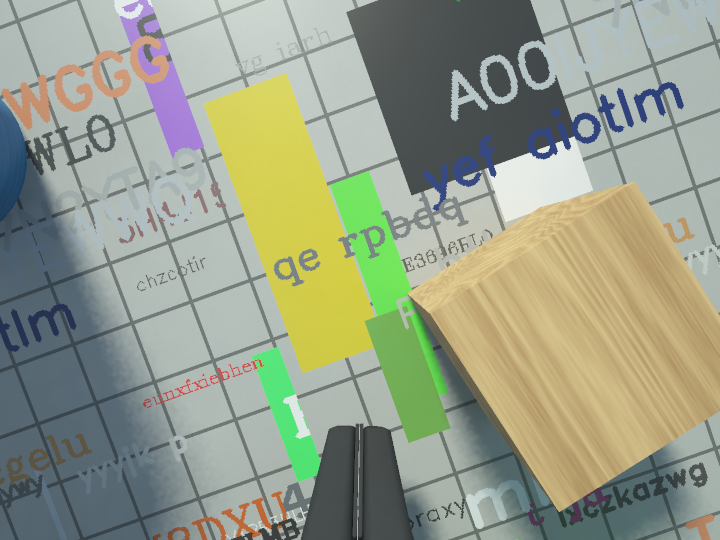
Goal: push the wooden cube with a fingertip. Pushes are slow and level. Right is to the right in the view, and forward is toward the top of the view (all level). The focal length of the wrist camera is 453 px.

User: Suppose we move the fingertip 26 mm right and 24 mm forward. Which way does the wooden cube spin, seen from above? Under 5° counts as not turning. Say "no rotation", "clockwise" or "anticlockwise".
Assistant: clockwise
